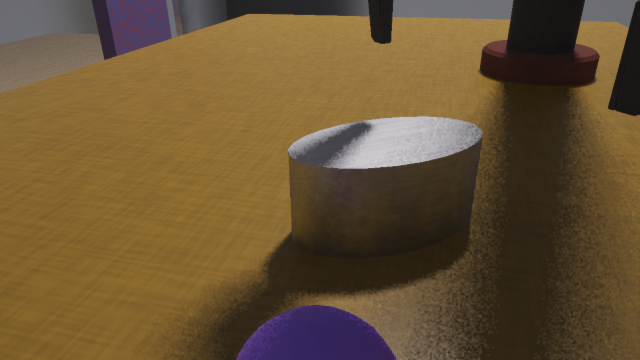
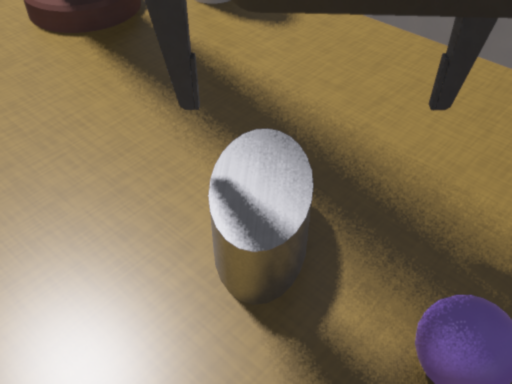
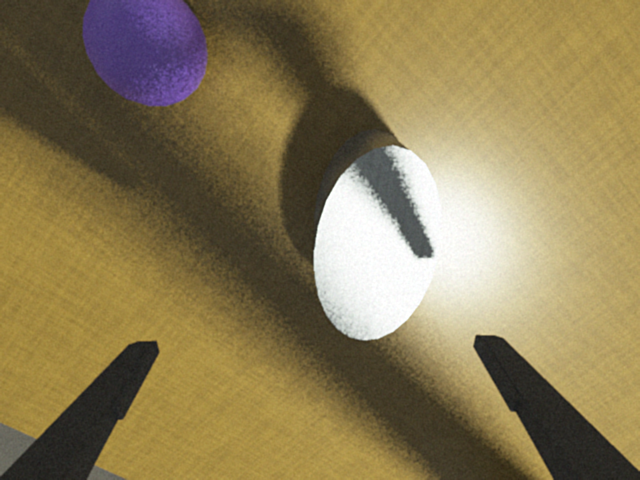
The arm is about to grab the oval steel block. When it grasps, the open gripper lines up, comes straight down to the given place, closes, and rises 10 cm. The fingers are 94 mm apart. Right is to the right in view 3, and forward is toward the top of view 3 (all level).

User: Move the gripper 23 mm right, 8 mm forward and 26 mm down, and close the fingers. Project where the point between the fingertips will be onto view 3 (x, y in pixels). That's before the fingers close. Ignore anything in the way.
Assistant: (381, 274)

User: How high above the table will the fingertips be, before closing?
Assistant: 37 mm

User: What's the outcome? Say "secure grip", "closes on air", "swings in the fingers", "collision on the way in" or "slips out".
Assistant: closes on air

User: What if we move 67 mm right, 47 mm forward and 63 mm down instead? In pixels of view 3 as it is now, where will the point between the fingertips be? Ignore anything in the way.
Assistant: (480, 144)

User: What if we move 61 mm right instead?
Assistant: (518, 340)

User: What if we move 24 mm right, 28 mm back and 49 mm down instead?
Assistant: (370, 317)

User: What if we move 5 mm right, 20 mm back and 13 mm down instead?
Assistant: (330, 361)
